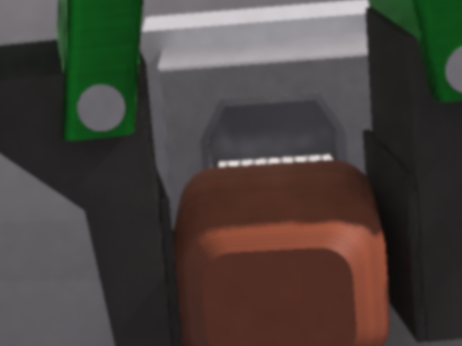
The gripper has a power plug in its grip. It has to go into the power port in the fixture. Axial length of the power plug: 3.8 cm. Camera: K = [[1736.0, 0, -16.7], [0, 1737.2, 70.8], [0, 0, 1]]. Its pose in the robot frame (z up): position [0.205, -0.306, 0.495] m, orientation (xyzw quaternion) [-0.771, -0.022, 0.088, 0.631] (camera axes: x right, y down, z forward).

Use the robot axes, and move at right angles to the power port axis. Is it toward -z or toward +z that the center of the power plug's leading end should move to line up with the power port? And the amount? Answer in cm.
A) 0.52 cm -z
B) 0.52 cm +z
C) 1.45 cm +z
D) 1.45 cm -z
A
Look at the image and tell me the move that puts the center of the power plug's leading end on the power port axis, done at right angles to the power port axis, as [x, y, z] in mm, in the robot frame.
[-0.2, 0.0, -5.2]
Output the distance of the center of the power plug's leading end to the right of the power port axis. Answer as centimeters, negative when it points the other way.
-0.04
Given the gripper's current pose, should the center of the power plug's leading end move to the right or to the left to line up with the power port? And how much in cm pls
0.04 cm right
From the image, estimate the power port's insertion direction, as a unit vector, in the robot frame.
[0.00, 1.00, 0.00]
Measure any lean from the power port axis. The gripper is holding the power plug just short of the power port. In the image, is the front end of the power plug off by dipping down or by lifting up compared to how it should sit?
down
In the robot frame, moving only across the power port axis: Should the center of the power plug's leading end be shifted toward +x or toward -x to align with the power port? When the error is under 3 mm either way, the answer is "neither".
neither
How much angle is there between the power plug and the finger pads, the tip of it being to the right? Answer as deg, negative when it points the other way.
9
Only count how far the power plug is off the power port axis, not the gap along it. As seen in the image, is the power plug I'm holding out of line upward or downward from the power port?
upward
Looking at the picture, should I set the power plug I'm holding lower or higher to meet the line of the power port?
lower
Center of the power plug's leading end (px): (278, 207)
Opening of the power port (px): (273, 145)
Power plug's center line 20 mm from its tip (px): (278, 254)
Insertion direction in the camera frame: [0.15, -0.20, 0.97]
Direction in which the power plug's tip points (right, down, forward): [0.16, -0.18, 0.97]
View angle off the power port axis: 14 deg
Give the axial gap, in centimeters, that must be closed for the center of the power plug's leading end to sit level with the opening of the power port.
Can't tell exactly from nearly end-on: probably 4.30 to 7.00 cm. A look from the side would help.
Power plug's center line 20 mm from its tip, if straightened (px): (281, 259)
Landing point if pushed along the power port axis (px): (271, 110)
